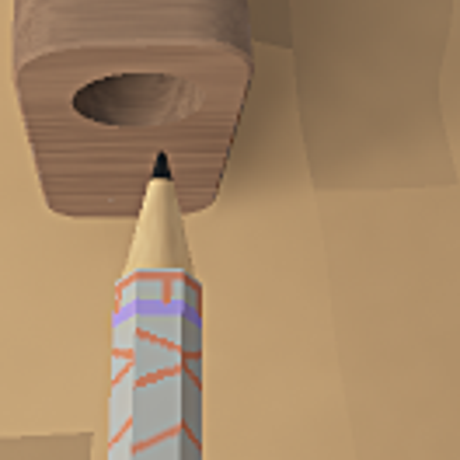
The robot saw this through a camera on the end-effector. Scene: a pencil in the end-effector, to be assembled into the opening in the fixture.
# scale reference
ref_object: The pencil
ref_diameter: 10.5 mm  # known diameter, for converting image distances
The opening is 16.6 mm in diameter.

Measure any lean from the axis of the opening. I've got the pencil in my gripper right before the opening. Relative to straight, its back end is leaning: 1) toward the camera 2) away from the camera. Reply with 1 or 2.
1

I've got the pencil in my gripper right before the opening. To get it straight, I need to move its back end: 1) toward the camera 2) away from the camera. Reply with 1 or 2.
2

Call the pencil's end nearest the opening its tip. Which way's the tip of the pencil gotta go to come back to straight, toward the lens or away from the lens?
Toward

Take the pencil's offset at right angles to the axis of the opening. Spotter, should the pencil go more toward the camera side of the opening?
Yes

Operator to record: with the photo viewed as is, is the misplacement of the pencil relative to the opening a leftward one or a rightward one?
Rightward

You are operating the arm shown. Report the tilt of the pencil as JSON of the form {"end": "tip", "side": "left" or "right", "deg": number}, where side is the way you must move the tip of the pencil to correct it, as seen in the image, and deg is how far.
{"end": "tip", "side": "left", "deg": 3}

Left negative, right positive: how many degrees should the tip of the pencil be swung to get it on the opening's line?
-3°

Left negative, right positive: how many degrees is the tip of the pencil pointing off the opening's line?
3°
